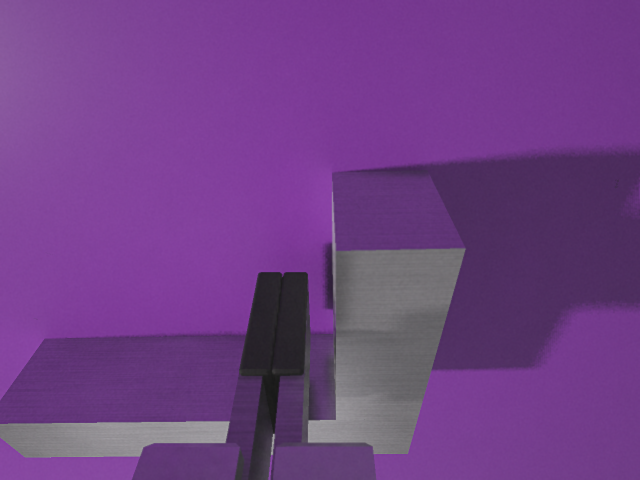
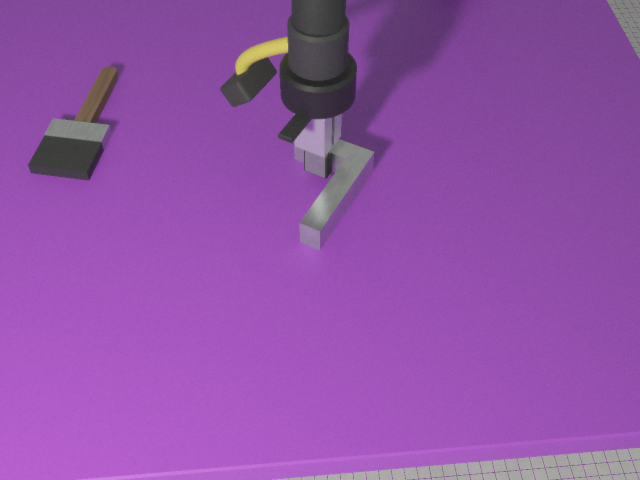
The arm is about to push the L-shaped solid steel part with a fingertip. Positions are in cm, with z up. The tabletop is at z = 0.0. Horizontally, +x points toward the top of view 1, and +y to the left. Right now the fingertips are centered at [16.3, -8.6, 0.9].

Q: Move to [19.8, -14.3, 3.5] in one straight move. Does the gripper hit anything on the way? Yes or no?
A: Yes
